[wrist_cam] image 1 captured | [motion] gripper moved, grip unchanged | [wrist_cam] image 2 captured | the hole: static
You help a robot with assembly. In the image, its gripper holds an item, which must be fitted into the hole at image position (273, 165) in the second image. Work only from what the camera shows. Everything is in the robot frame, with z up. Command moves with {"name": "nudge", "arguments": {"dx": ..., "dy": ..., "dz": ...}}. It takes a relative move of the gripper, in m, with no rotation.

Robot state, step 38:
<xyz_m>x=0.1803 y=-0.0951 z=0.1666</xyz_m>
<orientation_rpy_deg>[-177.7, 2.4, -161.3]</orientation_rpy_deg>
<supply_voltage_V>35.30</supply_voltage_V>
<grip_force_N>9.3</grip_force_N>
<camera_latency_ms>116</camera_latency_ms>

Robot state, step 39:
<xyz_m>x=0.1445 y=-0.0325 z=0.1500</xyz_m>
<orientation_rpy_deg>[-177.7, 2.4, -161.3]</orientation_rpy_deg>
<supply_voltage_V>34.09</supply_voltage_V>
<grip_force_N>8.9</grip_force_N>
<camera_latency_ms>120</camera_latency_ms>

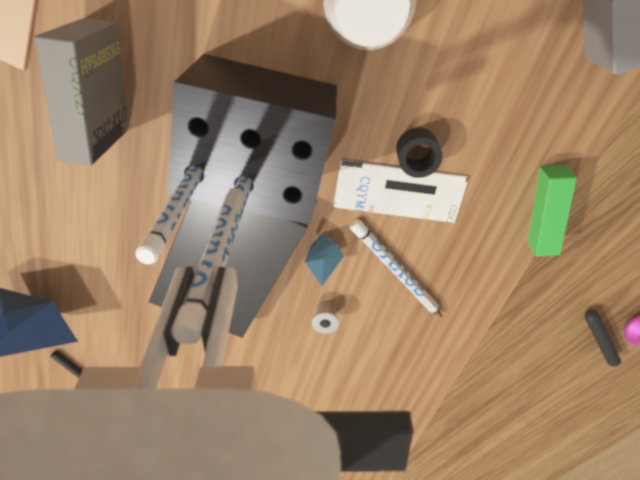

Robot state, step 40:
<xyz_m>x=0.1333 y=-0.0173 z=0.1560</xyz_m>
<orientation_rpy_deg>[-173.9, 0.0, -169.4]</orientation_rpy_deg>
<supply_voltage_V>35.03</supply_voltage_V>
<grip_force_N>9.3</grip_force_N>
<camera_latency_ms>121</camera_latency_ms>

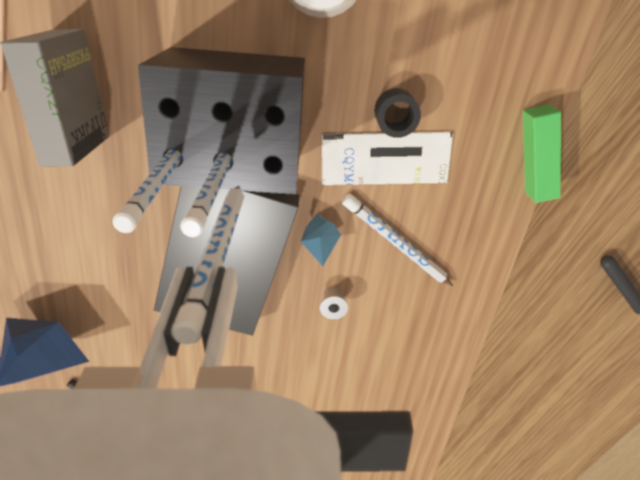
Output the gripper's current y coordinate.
-0.0173
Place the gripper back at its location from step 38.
{"name": "nudge", "arguments": {"dx": 0.0470, "dy": -0.0778, "dz": 0.0106}}
